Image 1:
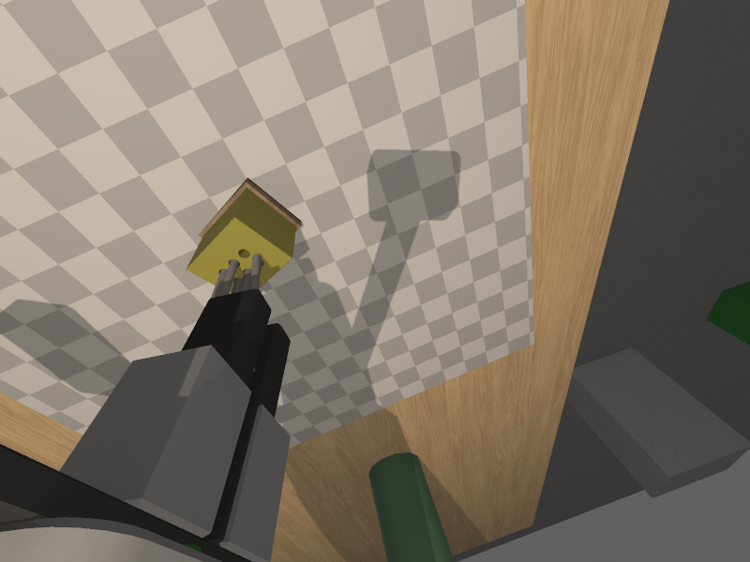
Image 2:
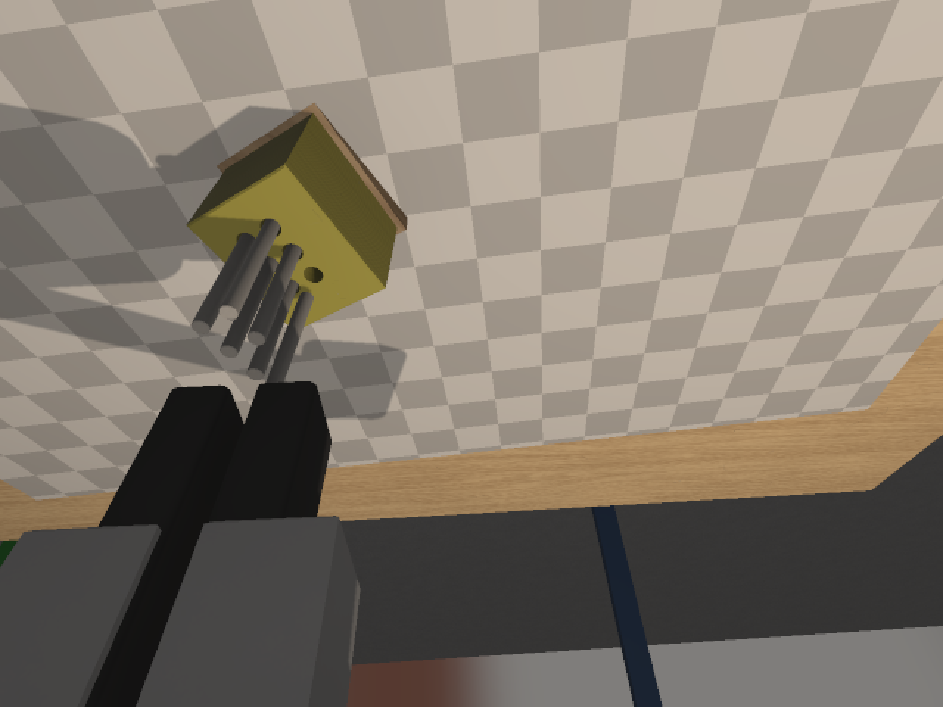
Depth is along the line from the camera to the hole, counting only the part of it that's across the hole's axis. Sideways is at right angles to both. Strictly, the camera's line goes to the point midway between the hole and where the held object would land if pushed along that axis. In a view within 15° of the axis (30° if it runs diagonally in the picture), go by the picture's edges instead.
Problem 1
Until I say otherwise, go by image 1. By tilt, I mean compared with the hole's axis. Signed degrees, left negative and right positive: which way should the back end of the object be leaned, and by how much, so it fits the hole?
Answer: -6°
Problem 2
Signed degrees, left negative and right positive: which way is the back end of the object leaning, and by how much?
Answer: +6°
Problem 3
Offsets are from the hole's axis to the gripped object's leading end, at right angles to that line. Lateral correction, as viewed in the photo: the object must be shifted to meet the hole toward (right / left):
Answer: Left
